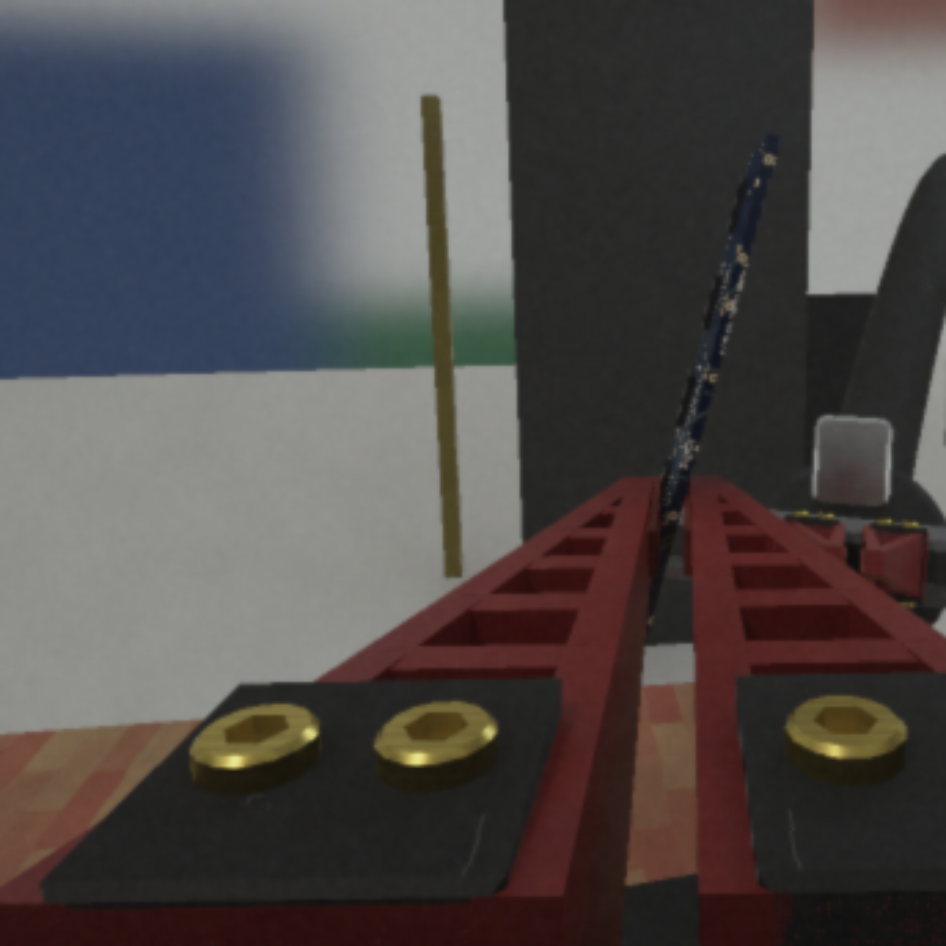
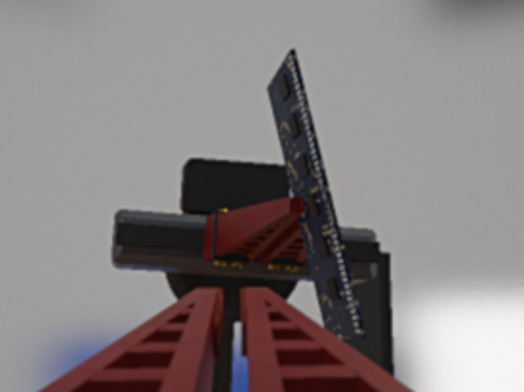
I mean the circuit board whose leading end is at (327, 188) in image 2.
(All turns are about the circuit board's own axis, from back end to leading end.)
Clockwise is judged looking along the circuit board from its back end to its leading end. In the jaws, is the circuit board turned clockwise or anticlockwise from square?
Clockwise
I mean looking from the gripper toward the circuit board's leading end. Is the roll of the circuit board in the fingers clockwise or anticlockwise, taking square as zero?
Clockwise
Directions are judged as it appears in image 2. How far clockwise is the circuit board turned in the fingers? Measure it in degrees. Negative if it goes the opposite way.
-16
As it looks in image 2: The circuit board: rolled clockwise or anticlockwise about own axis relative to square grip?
Anticlockwise
